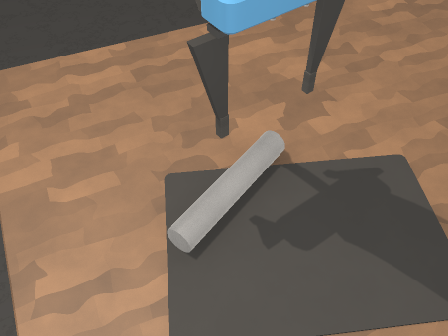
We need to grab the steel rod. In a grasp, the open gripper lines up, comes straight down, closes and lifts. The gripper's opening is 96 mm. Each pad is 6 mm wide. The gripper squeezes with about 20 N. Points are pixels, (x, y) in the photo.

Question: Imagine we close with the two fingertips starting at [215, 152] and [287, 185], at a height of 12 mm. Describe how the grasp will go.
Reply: It swings in the fingers, since they grip too far from its center of mass.
